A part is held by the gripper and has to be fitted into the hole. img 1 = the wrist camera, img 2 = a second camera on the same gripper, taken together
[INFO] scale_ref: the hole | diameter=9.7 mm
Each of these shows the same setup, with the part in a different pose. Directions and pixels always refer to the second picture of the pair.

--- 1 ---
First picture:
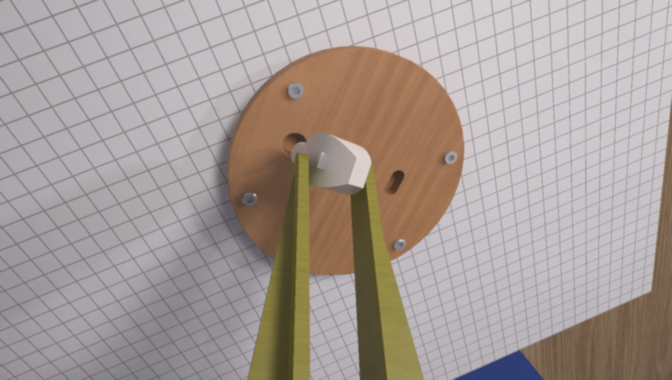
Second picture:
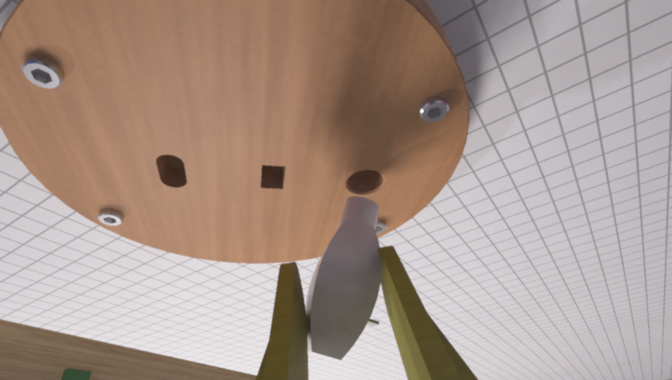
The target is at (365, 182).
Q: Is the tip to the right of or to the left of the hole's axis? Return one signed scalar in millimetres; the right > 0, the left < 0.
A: -1.4

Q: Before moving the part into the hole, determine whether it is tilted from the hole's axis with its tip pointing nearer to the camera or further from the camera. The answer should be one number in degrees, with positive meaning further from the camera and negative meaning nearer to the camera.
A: -11

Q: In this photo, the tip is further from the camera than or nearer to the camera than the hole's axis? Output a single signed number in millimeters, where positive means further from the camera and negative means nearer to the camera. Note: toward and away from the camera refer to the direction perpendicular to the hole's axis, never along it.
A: -0.8
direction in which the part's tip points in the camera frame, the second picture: [0.26, -0.89, 0.38]

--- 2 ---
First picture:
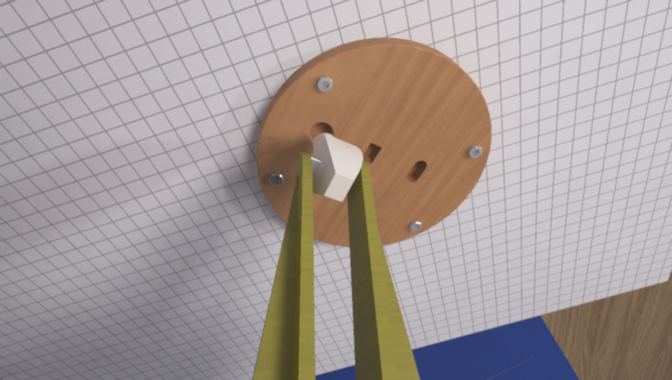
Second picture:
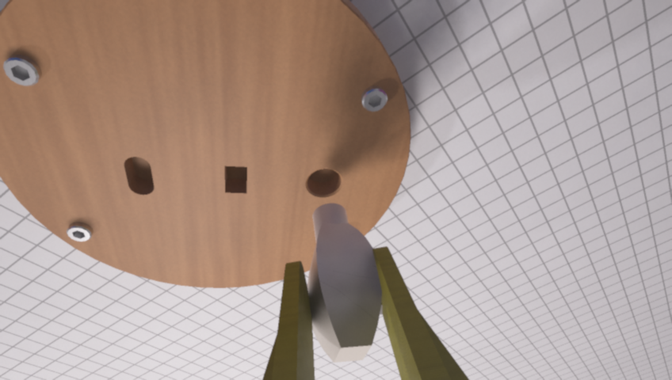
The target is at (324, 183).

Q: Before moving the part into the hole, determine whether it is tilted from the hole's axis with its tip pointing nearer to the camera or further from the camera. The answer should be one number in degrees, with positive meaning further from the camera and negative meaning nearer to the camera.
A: -9

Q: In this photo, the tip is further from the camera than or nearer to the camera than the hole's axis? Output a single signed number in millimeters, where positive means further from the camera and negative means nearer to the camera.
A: 1.6
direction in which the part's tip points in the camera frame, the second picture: [-0.14, -0.75, 0.64]

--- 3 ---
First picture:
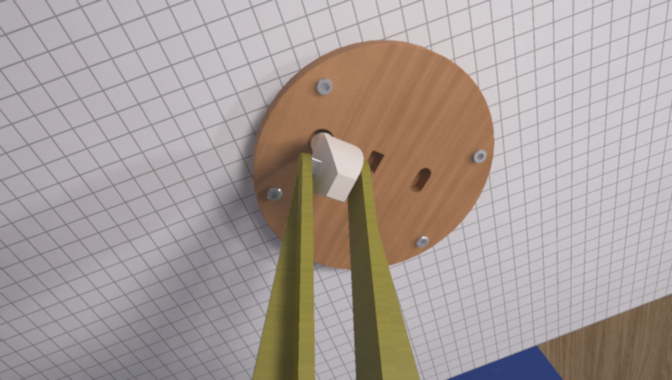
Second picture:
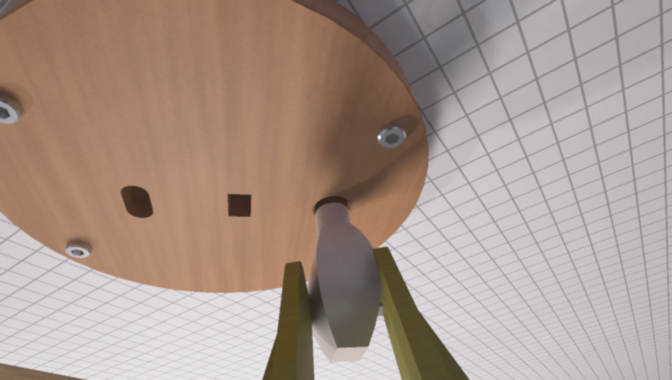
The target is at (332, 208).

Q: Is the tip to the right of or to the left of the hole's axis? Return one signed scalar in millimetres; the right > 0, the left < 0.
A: -0.2

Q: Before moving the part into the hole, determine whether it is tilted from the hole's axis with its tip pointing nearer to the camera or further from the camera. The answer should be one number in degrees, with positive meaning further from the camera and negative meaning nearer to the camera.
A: 0

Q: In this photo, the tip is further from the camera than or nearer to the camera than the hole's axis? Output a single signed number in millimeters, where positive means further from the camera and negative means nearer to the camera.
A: -0.1
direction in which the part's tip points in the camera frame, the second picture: [-0.10, -0.76, 0.64]

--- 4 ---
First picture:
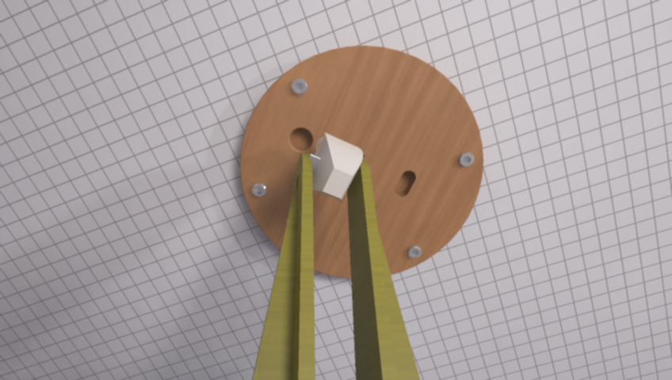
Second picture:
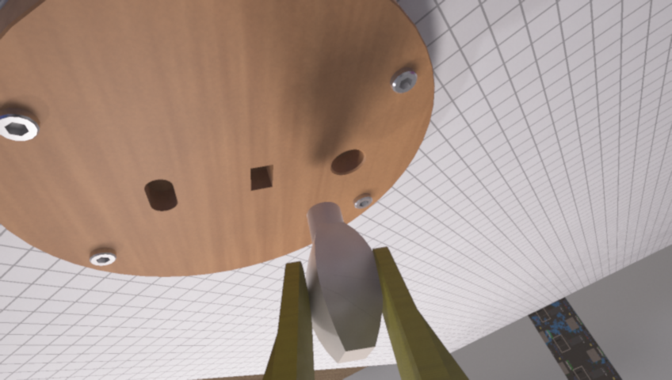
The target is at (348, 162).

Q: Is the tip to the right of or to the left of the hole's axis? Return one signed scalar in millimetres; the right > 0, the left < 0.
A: -11.4

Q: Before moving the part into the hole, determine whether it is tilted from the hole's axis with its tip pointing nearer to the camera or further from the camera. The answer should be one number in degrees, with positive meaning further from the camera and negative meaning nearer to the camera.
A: 4
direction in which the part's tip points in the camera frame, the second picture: [-0.20, -0.79, 0.58]

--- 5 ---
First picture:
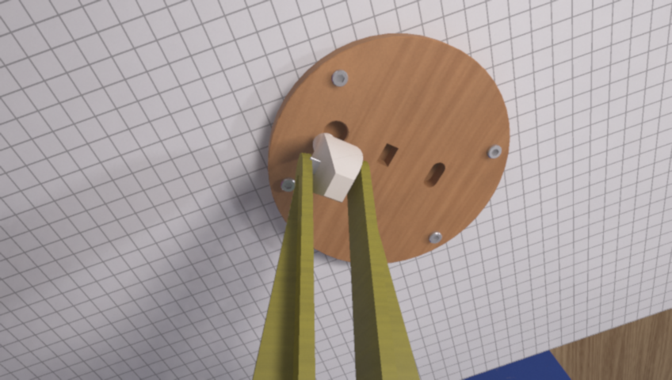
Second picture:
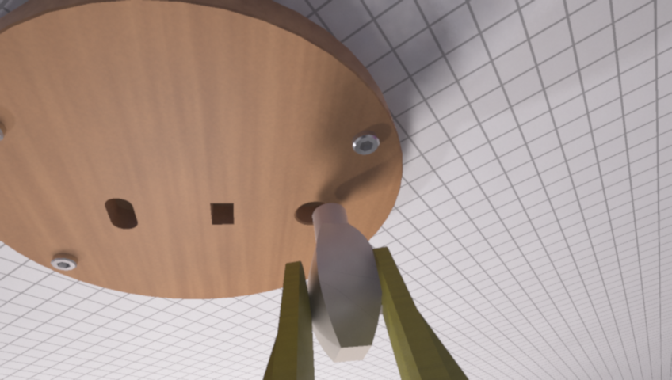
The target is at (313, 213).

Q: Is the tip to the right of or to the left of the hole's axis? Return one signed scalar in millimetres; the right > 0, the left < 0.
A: 4.3

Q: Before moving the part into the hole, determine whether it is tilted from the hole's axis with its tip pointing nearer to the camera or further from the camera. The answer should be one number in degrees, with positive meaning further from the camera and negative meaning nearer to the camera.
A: 0

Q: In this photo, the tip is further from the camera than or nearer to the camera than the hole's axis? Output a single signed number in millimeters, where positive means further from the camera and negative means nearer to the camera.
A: -3.7
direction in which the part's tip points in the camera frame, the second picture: [-0.14, -0.75, 0.64]

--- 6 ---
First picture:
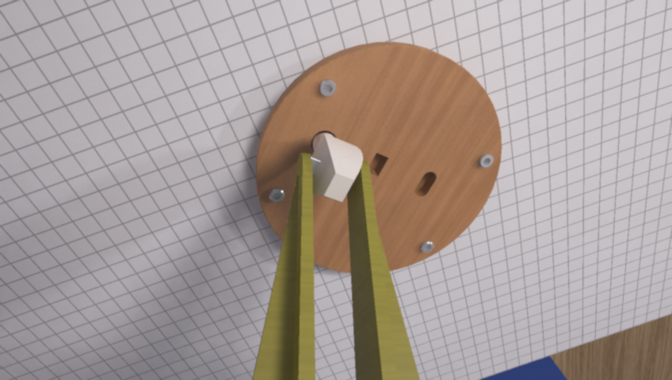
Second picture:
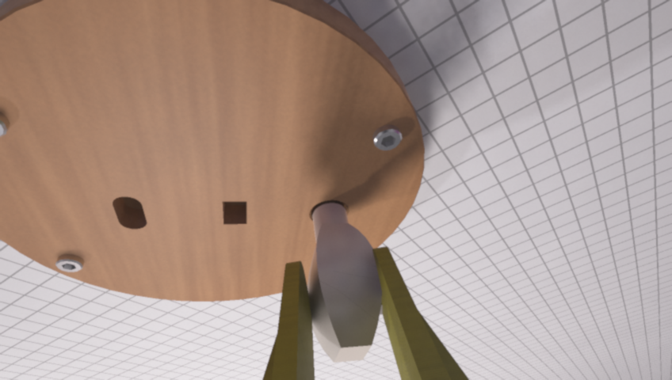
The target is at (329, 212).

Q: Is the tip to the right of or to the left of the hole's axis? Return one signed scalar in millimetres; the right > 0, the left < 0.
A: 0.0

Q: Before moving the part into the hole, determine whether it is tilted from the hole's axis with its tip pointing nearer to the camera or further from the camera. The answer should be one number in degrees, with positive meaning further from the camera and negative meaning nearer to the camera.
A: 0

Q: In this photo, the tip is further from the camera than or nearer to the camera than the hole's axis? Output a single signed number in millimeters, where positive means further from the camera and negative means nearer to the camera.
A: 0.0
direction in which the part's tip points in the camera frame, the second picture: [-0.14, -0.75, 0.64]
